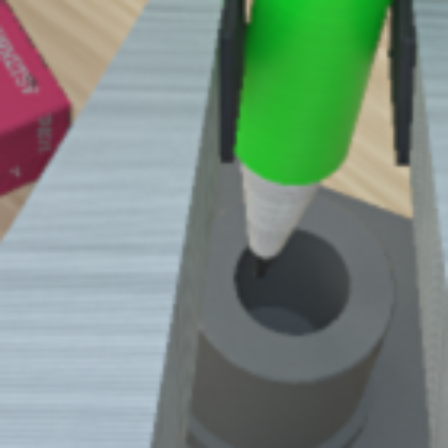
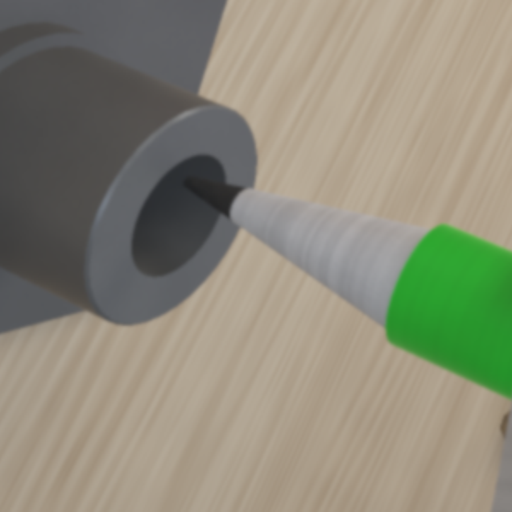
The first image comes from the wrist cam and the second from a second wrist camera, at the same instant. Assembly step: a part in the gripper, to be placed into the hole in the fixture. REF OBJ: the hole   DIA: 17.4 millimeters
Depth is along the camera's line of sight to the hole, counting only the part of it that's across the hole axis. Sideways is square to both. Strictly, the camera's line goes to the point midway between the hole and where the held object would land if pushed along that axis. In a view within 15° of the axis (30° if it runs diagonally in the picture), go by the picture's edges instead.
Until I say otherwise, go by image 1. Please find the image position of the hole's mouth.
(292, 280)
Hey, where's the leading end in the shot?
(258, 274)
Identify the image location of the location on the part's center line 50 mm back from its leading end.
(304, 69)
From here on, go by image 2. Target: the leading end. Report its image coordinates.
(187, 181)
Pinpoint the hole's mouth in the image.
(181, 215)
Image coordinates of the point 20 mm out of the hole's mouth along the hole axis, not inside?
(303, 270)
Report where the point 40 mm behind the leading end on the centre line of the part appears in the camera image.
(446, 294)
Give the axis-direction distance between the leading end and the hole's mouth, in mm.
0 mm
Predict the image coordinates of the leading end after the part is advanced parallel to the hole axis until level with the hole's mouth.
(186, 181)
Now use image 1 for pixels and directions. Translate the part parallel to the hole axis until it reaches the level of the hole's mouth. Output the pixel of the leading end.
(258, 274)
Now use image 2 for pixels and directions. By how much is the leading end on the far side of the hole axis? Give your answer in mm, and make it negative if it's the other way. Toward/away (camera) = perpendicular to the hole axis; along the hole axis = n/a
-3
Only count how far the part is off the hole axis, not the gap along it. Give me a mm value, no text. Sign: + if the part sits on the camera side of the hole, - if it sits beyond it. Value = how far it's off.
3
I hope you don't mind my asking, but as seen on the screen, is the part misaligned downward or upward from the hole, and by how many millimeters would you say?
Upward, 4 mm
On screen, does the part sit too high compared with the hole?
Yes
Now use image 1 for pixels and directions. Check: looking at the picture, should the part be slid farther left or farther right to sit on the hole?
Farther right
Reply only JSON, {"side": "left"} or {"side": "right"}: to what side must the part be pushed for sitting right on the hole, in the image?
{"side": "right"}
